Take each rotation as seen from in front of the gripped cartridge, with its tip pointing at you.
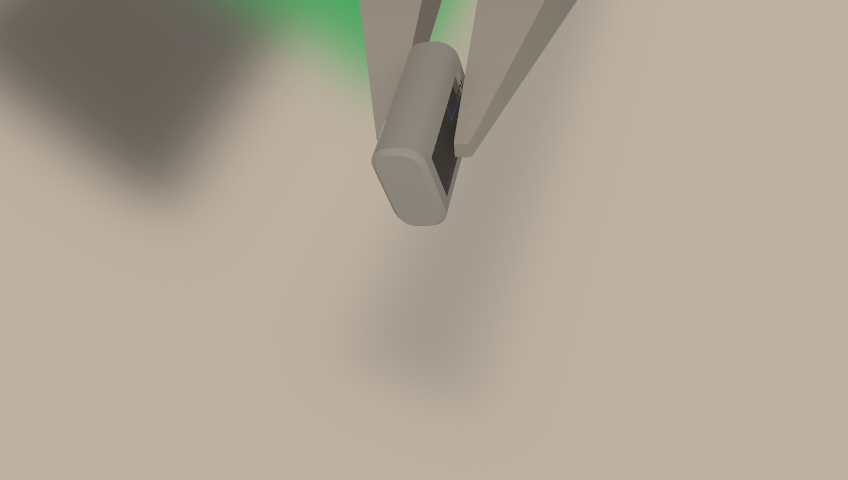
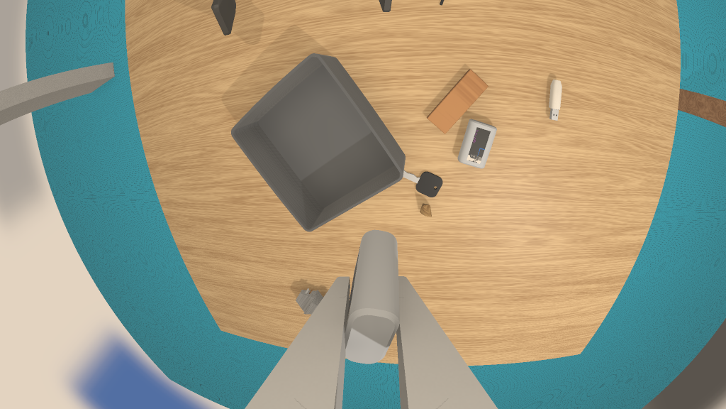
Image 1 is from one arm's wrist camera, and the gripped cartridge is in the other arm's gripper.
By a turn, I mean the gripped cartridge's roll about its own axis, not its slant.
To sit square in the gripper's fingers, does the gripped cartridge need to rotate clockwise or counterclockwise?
clockwise
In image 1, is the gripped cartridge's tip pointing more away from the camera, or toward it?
toward
